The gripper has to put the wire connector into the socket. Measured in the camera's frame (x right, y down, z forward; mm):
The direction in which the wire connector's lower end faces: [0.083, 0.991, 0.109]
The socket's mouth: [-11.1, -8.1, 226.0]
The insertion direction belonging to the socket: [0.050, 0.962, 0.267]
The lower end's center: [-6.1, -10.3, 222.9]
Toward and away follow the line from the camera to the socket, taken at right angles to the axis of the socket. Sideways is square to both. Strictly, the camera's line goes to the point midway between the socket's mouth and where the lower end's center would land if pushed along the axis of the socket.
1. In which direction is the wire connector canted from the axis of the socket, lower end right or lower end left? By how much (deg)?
1 degree right
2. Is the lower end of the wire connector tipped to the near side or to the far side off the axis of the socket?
Near side
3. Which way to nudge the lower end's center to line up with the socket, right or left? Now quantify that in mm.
5.0 mm left
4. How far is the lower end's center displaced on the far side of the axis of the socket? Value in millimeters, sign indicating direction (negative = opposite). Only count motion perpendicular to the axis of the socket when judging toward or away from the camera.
-2.7
